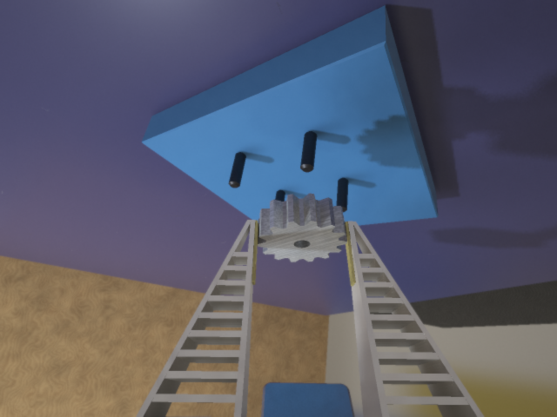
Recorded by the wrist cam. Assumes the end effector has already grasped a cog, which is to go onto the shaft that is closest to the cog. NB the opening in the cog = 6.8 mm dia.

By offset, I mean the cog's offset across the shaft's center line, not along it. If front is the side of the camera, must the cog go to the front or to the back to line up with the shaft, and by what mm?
To the back, 3.7 mm.
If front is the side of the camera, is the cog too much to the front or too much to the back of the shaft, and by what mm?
Too much to the front, 3.7 mm.
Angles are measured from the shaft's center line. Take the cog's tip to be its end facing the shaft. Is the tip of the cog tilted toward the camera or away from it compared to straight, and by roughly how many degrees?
Away from the camera, 8°
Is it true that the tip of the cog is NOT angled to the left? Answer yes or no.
no
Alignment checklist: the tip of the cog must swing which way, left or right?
right
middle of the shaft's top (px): (306, 170)
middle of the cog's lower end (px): (300, 218)
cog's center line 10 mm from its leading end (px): (301, 238)
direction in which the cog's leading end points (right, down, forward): [0.00, -0.85, 0.53]
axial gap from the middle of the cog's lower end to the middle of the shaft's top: 27.7 mm
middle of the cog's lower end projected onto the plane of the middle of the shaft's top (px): (306, 165)
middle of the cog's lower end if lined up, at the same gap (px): (300, 221)
